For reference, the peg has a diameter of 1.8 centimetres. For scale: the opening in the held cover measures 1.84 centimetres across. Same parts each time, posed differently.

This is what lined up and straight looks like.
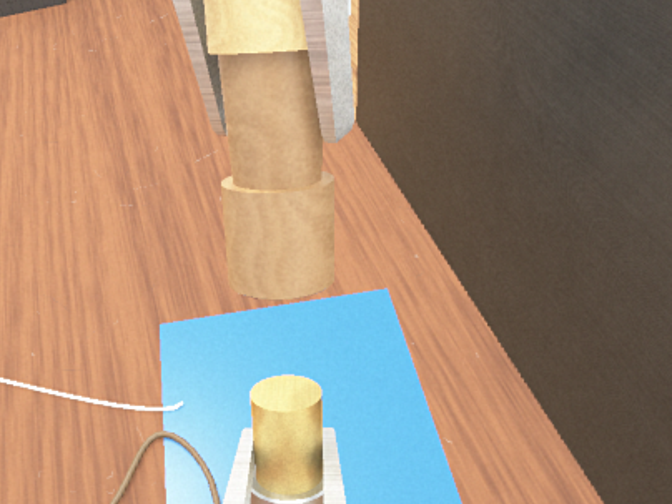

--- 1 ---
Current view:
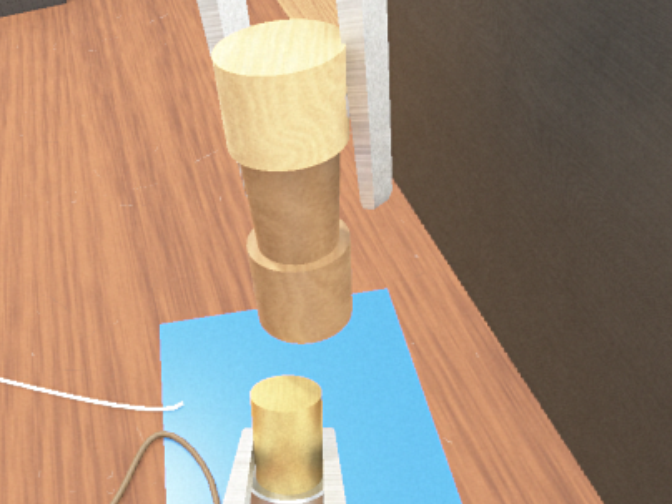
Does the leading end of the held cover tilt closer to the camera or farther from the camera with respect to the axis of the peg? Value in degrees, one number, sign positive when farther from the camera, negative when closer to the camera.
+19
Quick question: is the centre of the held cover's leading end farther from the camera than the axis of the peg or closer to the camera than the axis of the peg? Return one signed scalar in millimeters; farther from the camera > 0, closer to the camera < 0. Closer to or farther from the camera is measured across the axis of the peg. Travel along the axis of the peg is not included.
+14
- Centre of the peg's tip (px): [285, 392]
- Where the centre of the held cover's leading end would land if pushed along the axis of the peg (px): [306, 365]

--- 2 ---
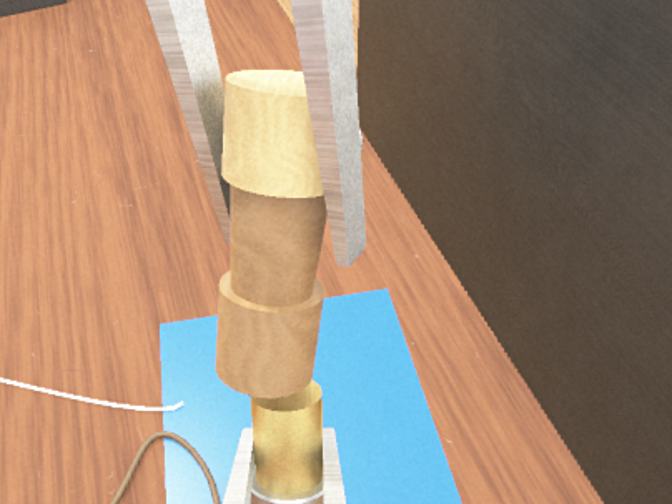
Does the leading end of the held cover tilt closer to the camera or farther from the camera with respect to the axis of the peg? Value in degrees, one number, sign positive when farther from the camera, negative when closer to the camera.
+6
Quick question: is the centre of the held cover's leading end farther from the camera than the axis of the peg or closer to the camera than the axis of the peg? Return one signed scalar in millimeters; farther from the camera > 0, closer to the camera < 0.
+1
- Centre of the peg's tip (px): [285, 392]
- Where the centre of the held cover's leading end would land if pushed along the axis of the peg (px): [265, 391]

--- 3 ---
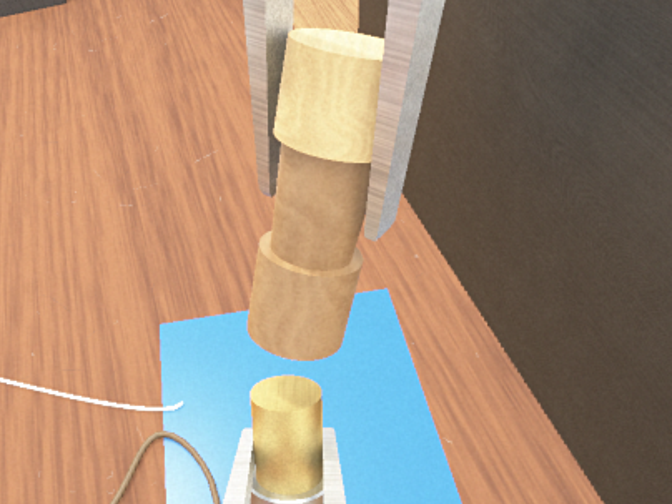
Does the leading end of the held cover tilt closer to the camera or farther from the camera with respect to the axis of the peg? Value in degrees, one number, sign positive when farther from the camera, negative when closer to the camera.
+9
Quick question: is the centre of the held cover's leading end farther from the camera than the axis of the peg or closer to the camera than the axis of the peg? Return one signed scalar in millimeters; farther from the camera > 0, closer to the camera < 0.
+7
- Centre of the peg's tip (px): [285, 392]
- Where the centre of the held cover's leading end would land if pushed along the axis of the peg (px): [296, 379]

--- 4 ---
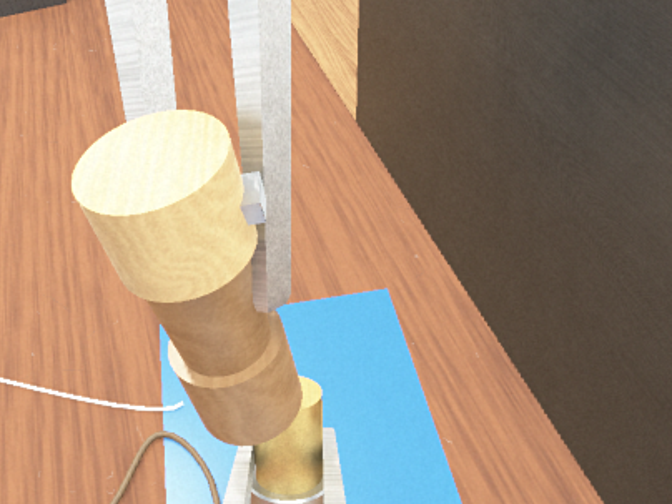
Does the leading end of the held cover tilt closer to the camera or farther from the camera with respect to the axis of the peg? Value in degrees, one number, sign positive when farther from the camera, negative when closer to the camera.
+25
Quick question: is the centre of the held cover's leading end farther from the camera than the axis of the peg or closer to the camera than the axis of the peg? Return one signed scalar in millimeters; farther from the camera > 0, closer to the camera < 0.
-12
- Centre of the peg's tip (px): [285, 392]
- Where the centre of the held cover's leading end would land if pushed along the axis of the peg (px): [252, 420]

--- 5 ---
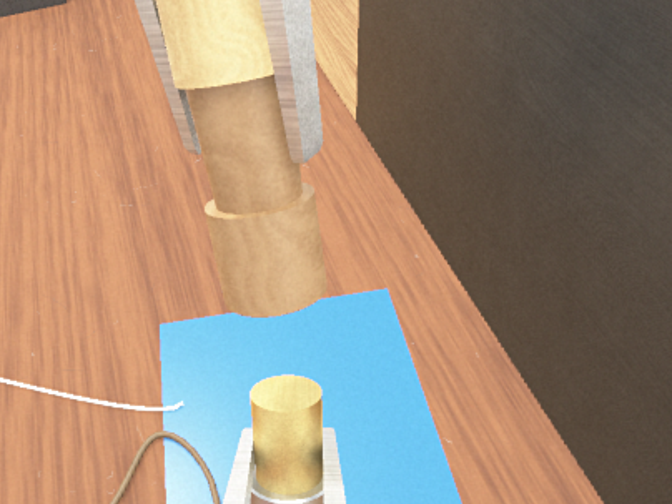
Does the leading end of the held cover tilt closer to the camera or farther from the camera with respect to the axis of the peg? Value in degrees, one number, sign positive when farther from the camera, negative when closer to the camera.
+3
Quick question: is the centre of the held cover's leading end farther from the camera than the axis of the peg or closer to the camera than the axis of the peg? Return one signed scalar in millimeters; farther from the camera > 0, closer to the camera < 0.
+1
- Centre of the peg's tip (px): [285, 392]
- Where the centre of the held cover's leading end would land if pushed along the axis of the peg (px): [280, 390]

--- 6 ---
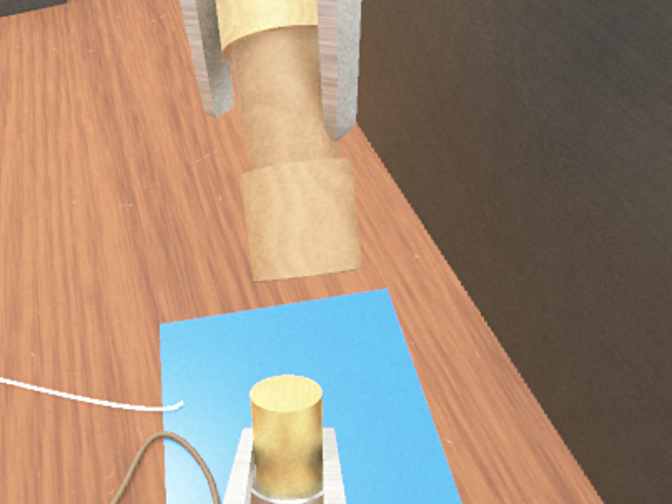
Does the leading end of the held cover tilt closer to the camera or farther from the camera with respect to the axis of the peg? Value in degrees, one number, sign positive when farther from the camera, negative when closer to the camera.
-18
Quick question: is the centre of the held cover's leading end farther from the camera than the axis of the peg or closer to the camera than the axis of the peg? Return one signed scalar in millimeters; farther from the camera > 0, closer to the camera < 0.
-4
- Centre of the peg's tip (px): [285, 392]
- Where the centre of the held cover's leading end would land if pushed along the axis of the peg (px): [310, 400]

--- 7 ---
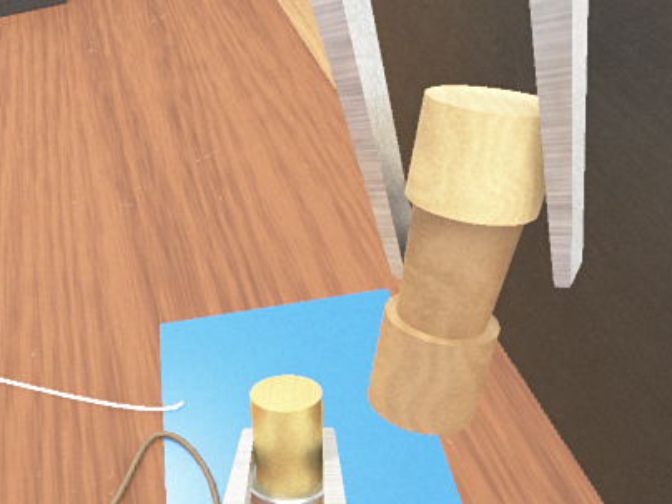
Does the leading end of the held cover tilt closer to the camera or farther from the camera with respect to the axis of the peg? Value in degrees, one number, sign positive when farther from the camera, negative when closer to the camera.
+5
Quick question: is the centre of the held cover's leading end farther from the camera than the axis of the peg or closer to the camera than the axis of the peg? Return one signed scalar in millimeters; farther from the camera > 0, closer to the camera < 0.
-7
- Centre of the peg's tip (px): [285, 392]
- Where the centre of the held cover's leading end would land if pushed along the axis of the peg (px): [419, 410]
